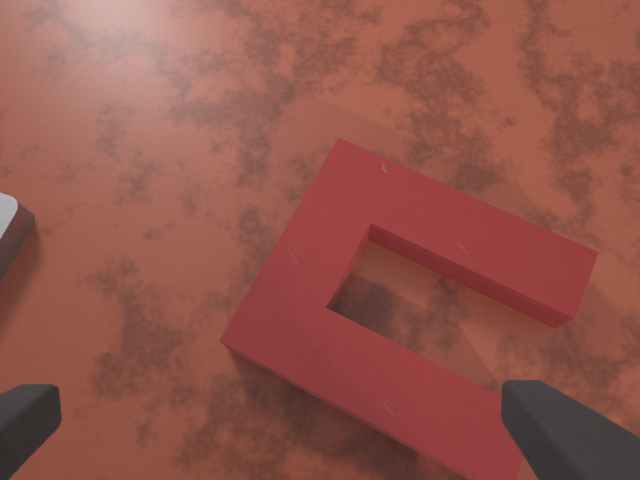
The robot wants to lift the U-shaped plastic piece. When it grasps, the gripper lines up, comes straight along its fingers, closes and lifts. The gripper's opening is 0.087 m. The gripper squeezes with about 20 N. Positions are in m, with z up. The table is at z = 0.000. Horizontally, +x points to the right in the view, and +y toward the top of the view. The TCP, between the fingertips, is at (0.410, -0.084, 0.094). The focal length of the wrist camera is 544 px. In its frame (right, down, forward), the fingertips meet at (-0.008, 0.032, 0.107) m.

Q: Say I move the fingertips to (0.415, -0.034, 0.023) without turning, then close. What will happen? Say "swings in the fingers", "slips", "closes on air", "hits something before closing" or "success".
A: closes on air
